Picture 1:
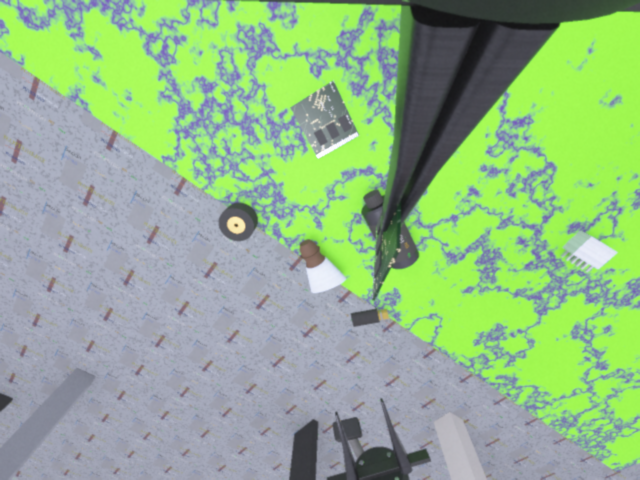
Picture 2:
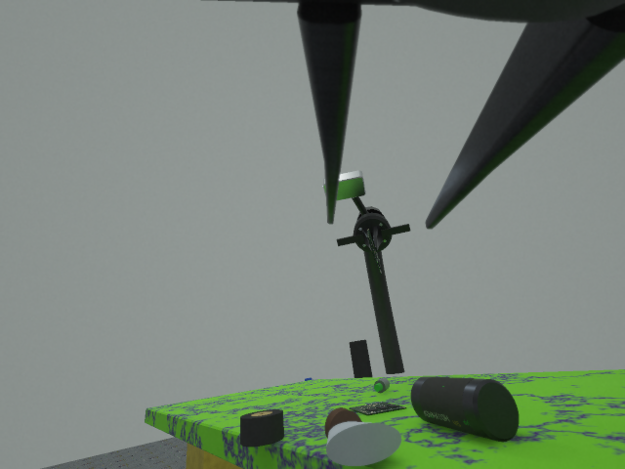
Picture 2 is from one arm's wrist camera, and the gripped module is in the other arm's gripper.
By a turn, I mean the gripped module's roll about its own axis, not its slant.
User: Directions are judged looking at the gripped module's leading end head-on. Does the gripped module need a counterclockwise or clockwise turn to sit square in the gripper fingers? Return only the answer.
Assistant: Clockwise
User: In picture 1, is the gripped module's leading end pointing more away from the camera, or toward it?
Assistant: Away
